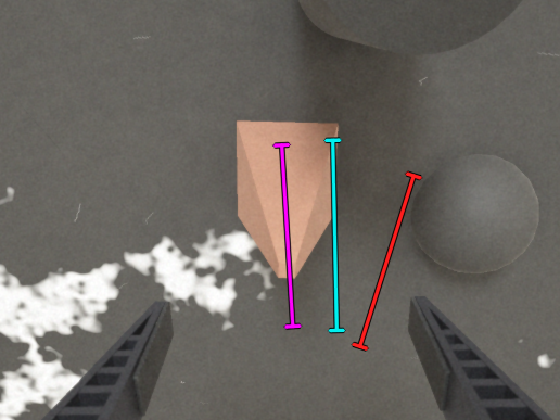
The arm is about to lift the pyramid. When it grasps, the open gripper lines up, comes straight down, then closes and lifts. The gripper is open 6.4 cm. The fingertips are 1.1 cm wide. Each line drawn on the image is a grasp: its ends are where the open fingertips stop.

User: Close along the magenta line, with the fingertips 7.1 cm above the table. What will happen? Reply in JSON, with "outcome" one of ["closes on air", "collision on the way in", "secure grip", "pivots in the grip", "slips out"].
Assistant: {"outcome": "secure grip"}
